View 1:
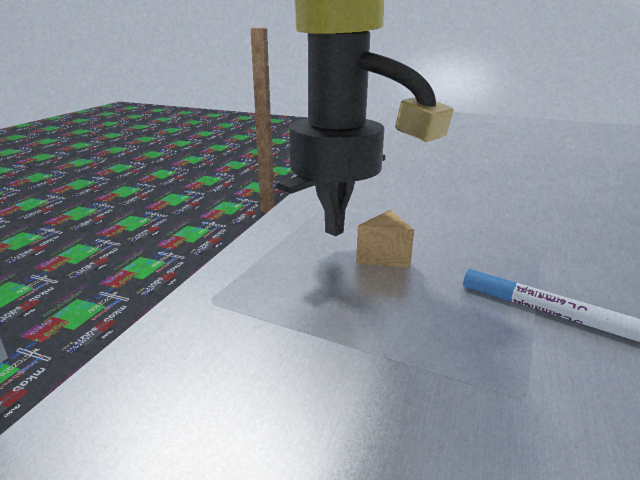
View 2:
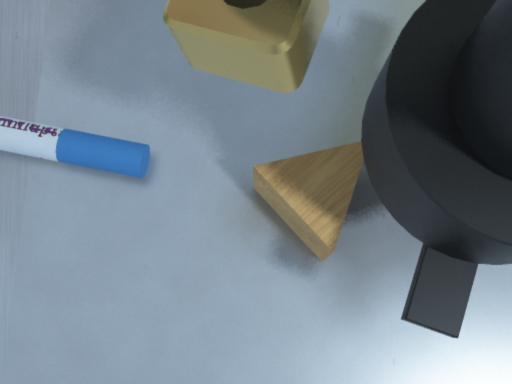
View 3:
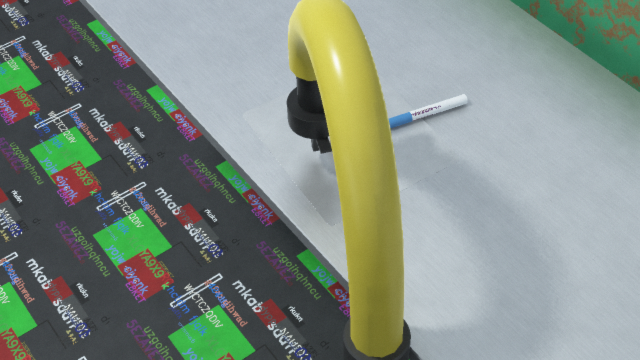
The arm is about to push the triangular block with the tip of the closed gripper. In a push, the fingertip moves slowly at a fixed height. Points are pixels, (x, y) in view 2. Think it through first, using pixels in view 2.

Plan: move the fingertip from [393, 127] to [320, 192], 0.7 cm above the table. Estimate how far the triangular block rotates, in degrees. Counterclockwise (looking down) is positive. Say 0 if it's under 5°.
Center of mass: [314, 194]
The line of the push goes through the center of mass.
That leaves almost no lever to turn it.
Answer: 0
